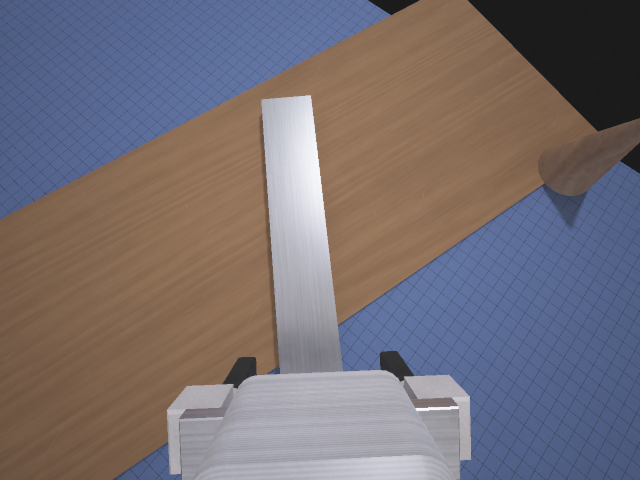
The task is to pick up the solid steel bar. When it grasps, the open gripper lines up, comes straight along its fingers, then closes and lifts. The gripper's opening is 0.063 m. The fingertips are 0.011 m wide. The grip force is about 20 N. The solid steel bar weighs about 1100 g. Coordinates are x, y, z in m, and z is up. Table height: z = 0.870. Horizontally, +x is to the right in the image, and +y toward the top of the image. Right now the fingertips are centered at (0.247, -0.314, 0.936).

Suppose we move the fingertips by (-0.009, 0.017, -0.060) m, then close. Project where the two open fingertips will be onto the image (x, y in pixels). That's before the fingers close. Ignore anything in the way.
(262, 328) and (349, 325)

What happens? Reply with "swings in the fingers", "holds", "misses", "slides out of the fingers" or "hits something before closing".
swings in the fingers

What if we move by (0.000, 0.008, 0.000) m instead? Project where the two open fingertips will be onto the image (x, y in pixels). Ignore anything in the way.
(257, 353) and (379, 348)

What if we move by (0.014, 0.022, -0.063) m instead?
(295, 320) and (379, 317)

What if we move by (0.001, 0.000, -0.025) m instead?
(266, 361) and (372, 356)

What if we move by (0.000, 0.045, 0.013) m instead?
(256, 277) and (381, 272)

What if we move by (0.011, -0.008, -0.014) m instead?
(281, 379) and (395, 374)

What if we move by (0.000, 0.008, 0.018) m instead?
(249, 359) and (387, 353)

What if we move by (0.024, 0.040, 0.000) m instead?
(304, 289) and (419, 285)

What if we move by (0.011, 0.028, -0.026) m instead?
(285, 312) and (386, 308)
